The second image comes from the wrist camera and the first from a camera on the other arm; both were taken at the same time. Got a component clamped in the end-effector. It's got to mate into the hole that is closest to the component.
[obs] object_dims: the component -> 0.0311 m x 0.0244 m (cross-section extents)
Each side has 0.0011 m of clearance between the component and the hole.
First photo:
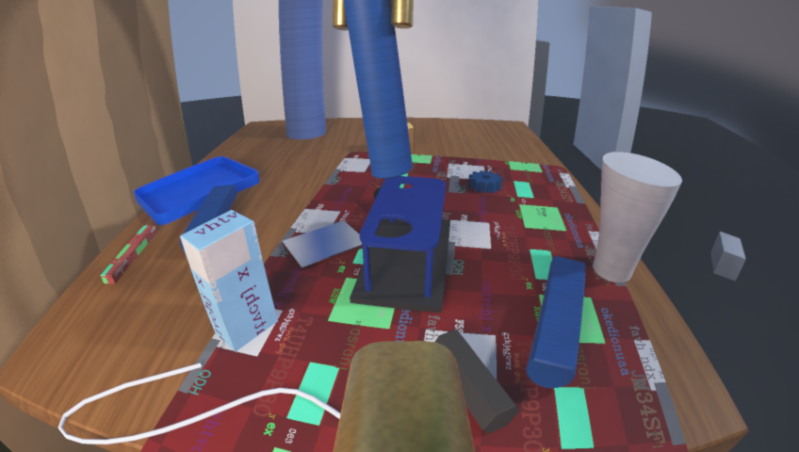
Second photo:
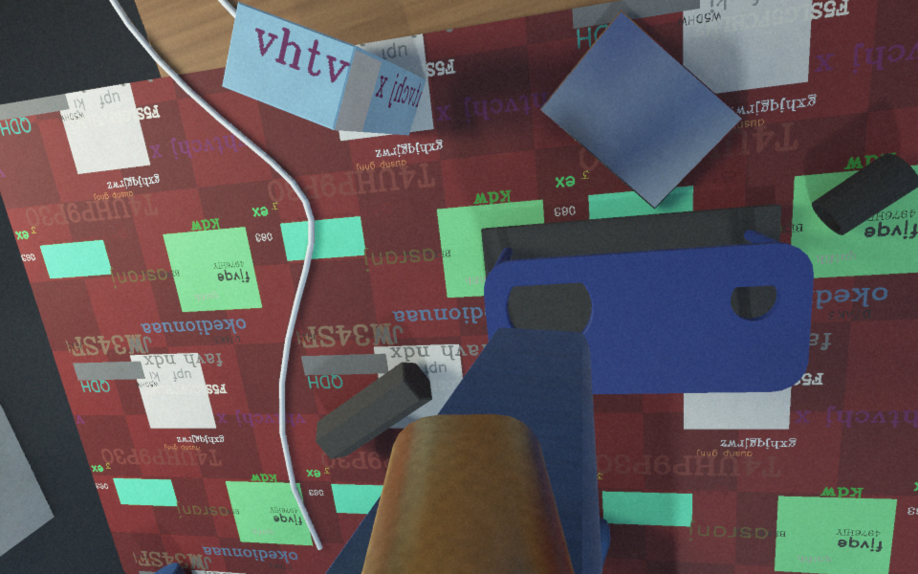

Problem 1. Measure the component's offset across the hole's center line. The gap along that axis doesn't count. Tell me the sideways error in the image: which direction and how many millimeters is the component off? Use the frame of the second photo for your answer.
Left, 1.8 mm
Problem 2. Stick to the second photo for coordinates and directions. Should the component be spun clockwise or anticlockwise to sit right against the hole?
anticlockwise
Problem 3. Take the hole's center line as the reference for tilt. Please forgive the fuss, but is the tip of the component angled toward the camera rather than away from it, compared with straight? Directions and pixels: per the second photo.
No
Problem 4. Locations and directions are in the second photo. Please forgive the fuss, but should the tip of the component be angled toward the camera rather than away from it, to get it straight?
Yes
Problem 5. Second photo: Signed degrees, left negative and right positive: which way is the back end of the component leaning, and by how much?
-3°
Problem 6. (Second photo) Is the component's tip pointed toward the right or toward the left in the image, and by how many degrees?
Toward the right, 3°
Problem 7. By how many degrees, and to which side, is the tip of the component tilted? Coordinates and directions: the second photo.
3° to the right
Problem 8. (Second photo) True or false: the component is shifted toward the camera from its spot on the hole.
False
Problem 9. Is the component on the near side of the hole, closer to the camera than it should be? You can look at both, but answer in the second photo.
No
